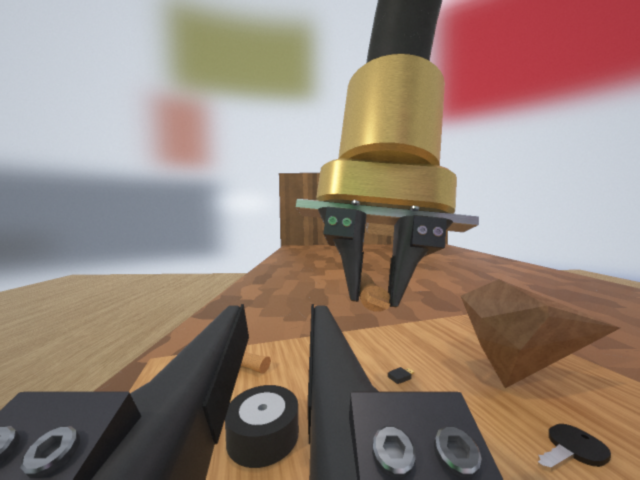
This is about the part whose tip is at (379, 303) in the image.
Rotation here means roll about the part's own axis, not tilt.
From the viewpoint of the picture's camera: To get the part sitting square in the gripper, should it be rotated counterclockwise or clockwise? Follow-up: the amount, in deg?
15.8° counterclockwise
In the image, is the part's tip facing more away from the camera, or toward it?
toward
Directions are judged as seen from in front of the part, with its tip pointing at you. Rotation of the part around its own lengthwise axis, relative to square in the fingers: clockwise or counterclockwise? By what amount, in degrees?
15.8° clockwise
